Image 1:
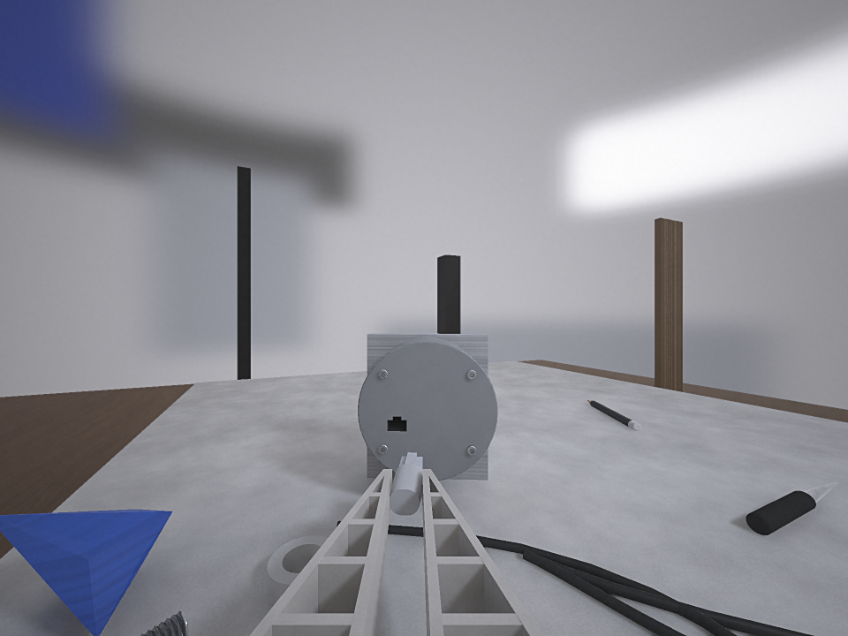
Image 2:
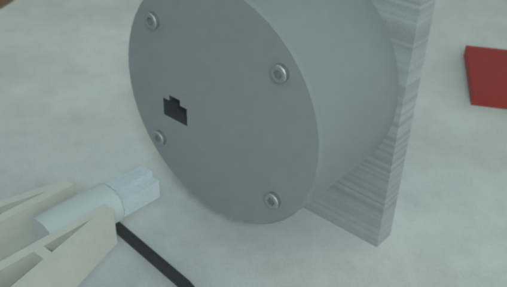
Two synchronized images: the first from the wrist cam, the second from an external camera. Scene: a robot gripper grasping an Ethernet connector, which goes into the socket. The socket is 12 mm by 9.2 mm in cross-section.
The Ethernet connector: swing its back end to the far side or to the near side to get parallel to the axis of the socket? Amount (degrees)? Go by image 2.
near side, 2 deg
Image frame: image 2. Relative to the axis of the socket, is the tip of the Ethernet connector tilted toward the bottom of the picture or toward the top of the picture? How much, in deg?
down, 2 deg
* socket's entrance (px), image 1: [396, 425]
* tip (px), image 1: [412, 462]
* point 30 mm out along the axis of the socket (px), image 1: [391, 444]
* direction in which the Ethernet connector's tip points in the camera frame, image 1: [0.08, 0.00, 1.00]
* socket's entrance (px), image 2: [175, 111]
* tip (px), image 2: [148, 181]
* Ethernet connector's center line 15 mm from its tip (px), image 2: [111, 200]
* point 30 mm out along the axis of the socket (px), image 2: [107, 146]
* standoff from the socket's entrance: 23 mm
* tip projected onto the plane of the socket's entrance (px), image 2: [197, 152]
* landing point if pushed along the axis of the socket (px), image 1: [414, 446]
